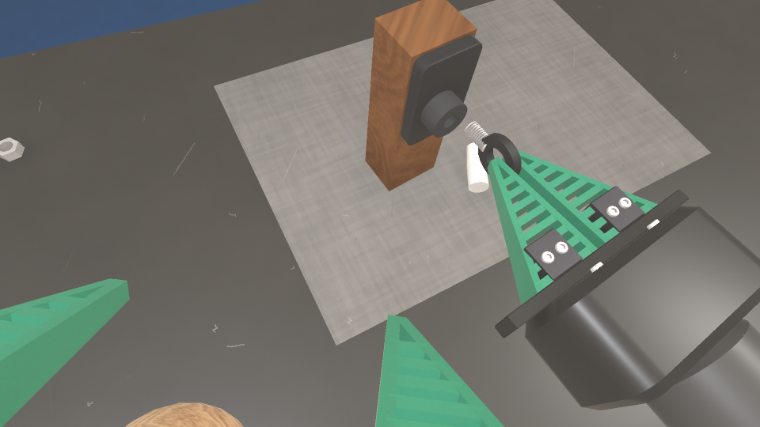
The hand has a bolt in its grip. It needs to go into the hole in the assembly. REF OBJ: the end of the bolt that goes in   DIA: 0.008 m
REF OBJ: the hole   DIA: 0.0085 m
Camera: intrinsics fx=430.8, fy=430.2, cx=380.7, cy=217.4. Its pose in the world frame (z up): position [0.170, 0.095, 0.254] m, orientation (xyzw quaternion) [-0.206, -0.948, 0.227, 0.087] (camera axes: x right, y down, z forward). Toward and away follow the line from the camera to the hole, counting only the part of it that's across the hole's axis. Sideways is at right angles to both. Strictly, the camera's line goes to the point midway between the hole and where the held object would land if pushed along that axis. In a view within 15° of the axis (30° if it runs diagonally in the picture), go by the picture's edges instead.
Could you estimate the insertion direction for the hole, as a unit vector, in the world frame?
[0.15, -0.99, 0.00]
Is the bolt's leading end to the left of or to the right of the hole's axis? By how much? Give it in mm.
right, 5.4 mm
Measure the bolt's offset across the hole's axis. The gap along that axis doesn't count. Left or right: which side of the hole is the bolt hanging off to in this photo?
right
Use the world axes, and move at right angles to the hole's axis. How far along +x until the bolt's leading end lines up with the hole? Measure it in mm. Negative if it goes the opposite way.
+4.8
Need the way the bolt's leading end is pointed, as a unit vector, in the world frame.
[0.15, -0.99, 0.01]
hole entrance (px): (450, 121)
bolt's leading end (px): (470, 126)
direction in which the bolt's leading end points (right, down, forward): [-0.56, -0.76, 0.34]
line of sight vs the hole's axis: 66 degrees
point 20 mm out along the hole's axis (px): (475, 148)
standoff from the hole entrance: 9.3 mm
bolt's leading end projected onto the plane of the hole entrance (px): (458, 114)
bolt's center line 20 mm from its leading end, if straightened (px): (496, 154)
